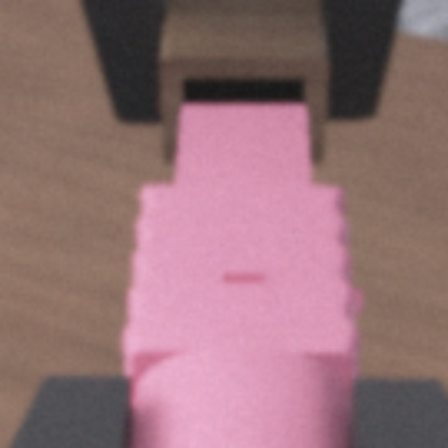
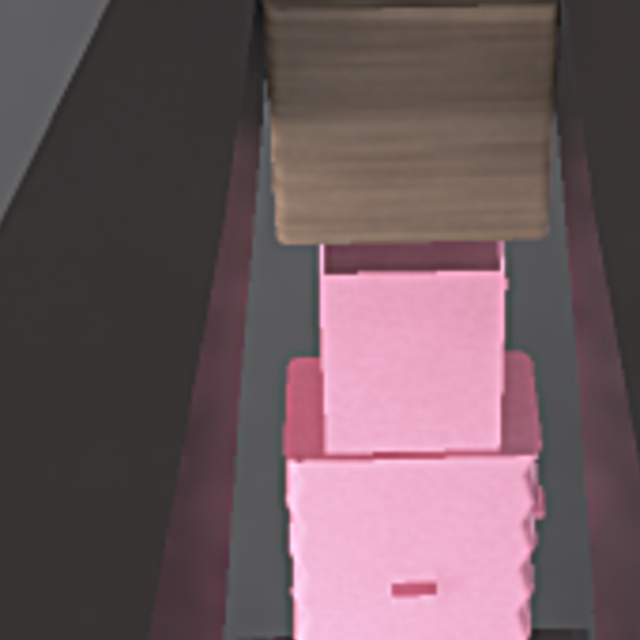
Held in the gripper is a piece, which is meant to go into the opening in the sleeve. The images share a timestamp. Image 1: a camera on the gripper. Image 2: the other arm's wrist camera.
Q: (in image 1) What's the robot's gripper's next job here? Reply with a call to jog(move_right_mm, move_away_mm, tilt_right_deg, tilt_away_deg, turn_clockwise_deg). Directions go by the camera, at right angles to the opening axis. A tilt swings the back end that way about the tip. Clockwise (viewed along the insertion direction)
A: jog(0.0, 0.0, 0, 0, 0)
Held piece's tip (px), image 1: (243, 137)
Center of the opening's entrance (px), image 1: (243, 113)
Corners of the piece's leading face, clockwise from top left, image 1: (185, 104), (302, 105), (300, 170), (187, 169)
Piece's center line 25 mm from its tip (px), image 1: (242, 259)
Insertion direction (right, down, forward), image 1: [0.01, -0.59, 0.81]
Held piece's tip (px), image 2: (410, 230)
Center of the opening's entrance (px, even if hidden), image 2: (410, 170)
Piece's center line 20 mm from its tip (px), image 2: (411, 410)
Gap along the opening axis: 6.1 mm
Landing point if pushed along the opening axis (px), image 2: (410, 170)
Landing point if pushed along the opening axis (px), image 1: (243, 113)
